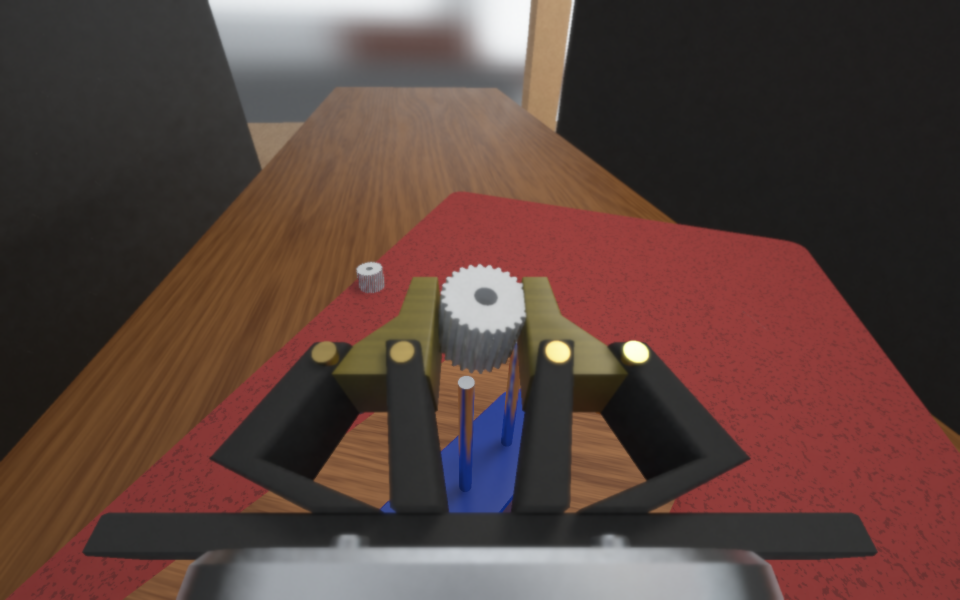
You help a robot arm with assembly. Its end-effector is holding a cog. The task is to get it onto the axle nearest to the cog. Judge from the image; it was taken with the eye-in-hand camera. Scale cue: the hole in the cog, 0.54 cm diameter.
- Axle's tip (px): [466, 382]
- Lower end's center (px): [475, 339]
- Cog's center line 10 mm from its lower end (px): [481, 315]
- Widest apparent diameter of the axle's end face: 17 px
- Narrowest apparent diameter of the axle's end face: 13 px
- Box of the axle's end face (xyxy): [458, 376, 474, 388]
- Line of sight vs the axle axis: 41°
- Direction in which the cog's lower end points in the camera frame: [-0.15, 0.64, 0.75]
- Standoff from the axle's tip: 23 mm
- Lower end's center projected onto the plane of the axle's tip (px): [473, 396]
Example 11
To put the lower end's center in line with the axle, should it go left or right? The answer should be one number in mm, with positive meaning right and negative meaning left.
-2
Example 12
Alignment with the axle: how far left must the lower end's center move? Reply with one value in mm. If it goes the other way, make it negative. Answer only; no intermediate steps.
+2
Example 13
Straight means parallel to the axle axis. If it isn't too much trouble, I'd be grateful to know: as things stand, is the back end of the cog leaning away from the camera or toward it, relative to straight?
Toward
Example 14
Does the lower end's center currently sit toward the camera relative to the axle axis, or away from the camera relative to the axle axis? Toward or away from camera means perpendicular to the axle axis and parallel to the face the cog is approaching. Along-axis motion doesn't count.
Toward
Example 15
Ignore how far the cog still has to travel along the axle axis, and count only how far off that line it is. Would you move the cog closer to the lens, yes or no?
No
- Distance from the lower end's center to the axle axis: 6 mm
